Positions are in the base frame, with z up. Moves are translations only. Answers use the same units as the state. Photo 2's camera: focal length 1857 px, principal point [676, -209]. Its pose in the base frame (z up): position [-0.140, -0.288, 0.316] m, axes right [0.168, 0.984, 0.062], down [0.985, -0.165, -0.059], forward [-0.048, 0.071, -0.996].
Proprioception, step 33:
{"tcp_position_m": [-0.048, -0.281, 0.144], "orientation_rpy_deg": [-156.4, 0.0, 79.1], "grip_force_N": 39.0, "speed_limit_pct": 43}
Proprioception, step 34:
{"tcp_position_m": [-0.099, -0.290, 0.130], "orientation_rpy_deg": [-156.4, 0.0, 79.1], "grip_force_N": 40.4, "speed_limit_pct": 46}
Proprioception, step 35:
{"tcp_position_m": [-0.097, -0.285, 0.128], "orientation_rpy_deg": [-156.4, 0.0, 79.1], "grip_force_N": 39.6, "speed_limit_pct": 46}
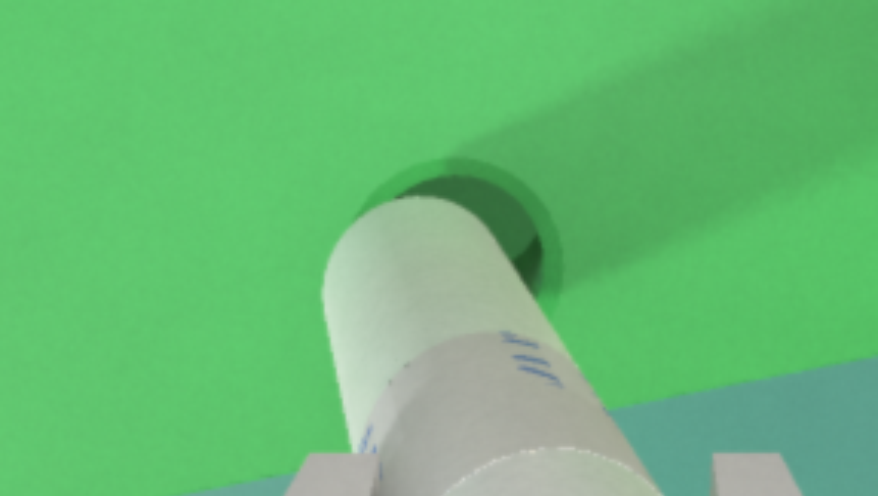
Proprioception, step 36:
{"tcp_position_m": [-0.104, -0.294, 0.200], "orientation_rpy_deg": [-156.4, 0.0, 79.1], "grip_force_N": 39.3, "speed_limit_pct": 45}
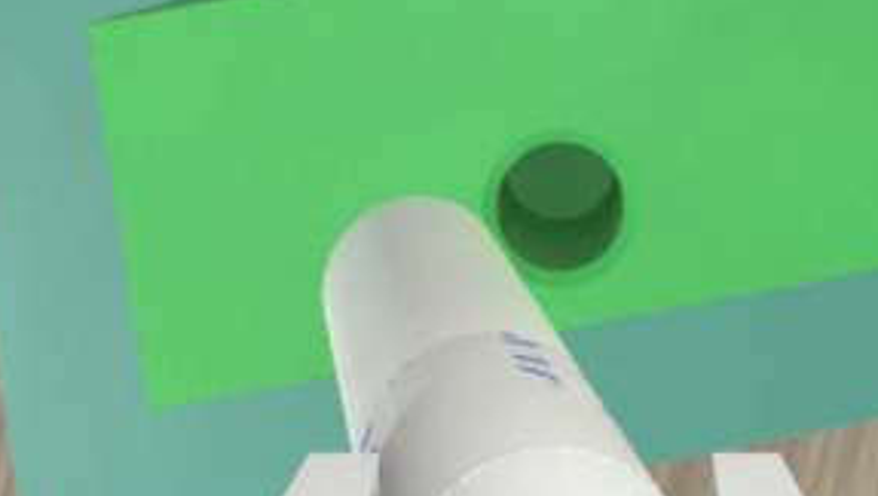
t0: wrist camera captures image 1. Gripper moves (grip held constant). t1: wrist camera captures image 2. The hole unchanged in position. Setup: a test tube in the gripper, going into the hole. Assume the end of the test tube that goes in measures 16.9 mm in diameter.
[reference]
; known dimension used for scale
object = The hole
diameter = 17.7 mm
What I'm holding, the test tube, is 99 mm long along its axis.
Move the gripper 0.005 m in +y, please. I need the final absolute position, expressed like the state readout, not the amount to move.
[-0.104, -0.289, 0.200]
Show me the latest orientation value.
[-156.4, 0.0, 79.1]
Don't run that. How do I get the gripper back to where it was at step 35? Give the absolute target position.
[-0.097, -0.285, 0.128]
